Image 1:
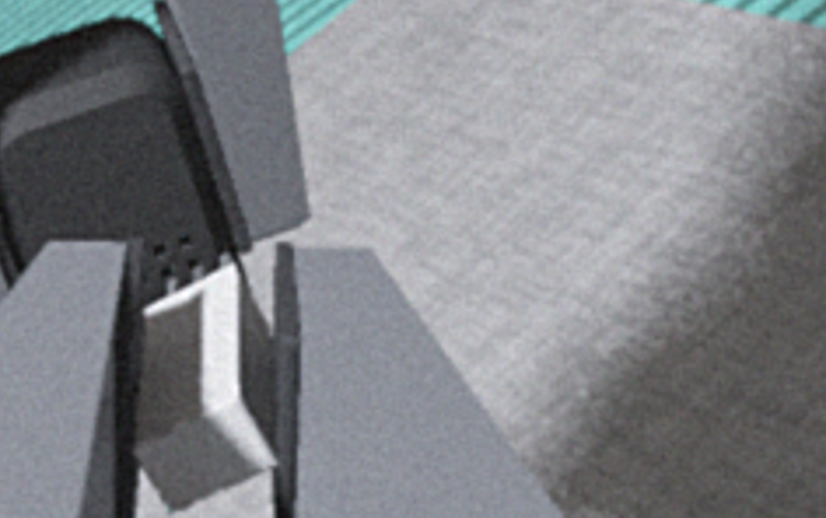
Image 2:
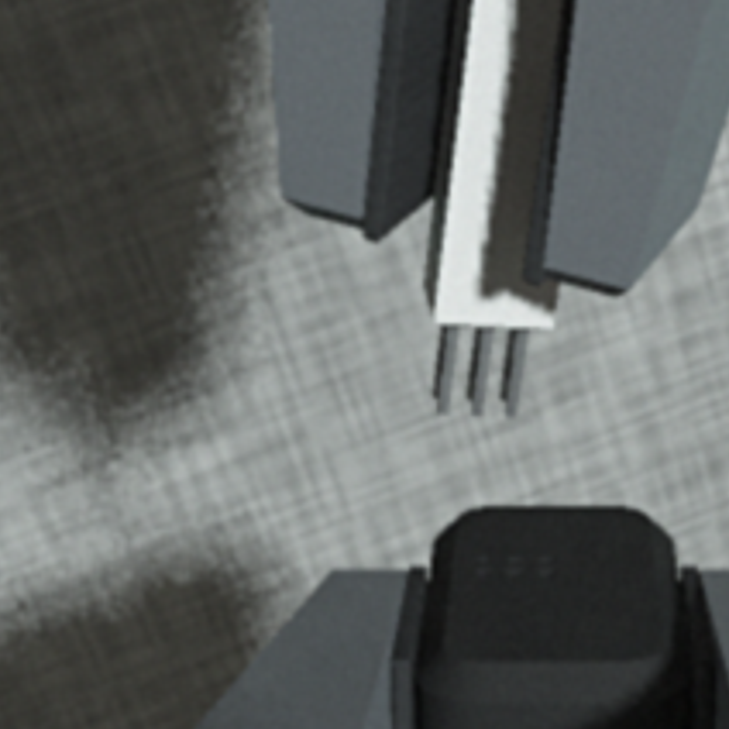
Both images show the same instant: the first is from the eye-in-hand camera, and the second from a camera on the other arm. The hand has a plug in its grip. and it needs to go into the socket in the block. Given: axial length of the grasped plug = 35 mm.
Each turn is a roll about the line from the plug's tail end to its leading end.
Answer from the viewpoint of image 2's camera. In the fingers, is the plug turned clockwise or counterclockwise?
counterclockwise

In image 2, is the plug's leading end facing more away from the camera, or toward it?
away

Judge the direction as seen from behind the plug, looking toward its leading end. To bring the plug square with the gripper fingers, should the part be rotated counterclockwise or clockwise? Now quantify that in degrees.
clockwise, 29°

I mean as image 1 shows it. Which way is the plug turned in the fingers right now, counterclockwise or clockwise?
counterclockwise
